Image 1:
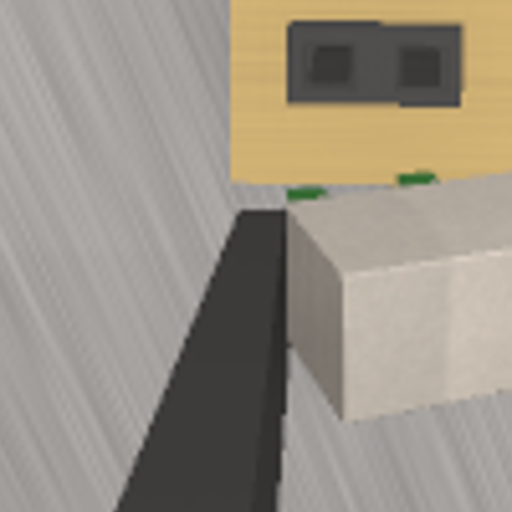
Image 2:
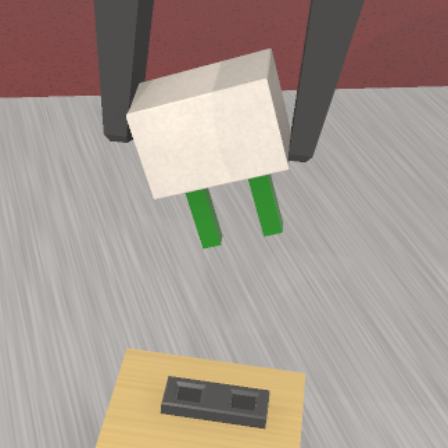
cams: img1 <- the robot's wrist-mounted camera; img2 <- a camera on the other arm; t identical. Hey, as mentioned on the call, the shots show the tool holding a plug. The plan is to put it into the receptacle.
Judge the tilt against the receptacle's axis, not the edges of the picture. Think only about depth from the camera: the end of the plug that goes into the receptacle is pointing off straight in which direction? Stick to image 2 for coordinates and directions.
Away from the camera

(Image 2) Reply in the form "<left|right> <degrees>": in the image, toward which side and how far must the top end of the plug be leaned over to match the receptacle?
right 20.7

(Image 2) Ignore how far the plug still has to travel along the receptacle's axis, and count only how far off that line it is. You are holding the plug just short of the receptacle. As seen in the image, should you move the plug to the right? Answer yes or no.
No

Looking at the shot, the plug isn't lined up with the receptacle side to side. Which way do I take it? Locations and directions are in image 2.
Left
